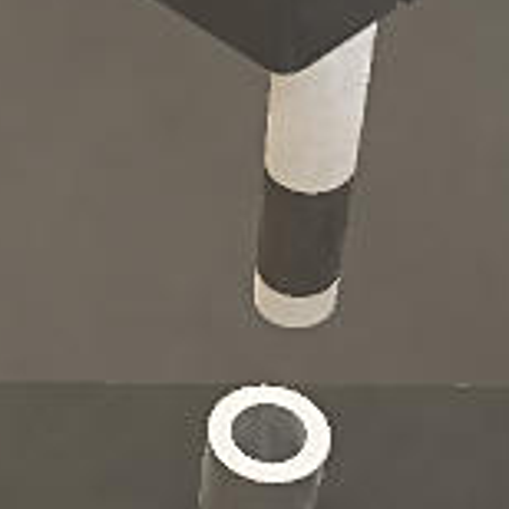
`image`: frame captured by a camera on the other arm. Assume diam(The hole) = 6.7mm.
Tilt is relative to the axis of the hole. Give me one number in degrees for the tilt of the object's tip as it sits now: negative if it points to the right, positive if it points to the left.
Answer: -3°

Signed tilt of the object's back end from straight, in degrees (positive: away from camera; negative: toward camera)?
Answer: -3°

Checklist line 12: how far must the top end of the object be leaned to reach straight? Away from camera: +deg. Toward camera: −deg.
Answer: 3°
